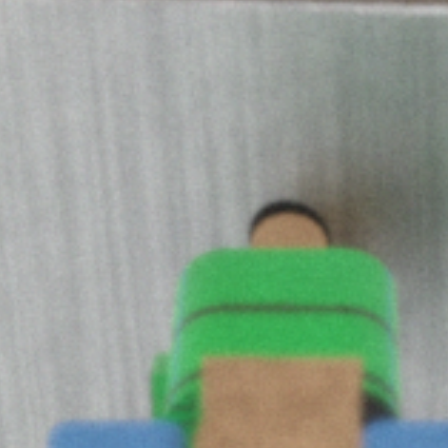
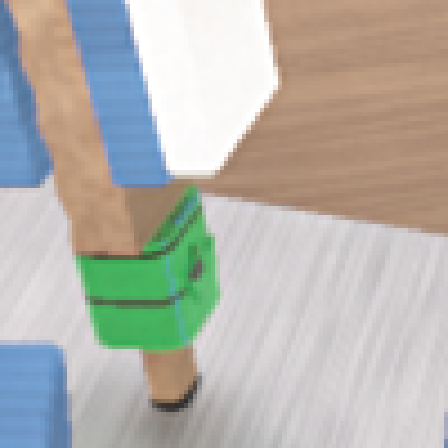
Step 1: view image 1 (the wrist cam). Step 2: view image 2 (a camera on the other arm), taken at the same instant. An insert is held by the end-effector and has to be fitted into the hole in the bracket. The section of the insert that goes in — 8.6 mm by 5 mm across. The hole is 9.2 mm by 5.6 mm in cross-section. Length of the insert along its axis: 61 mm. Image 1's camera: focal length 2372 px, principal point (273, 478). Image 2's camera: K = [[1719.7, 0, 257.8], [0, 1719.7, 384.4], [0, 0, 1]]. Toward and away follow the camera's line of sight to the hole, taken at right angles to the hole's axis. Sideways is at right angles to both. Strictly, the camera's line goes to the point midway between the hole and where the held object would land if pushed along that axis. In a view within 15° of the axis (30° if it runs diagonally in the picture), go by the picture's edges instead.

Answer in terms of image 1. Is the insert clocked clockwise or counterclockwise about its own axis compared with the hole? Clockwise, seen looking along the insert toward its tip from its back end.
Clockwise
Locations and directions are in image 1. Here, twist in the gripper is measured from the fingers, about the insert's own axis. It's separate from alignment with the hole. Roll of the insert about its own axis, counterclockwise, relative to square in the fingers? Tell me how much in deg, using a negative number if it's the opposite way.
0
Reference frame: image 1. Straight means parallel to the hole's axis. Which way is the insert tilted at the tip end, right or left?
Left
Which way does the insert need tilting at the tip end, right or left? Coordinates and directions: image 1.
Right
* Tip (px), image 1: (288, 268)
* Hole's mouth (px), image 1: (291, 263)
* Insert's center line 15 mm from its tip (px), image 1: (284, 396)
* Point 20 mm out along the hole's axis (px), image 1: (211, 410)
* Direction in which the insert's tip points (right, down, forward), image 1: [0.02, -0.59, 0.81]
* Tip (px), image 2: (174, 383)
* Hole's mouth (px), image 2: (175, 388)
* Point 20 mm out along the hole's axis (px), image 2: (173, 266)
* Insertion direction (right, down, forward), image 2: [-0.02, 0.74, 0.67]
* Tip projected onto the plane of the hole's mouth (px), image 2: (174, 388)
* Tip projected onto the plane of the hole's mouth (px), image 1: (291, 263)
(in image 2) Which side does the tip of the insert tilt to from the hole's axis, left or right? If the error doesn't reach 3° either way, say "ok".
Right
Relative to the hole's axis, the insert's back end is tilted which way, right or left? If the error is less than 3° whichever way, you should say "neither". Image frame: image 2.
Left
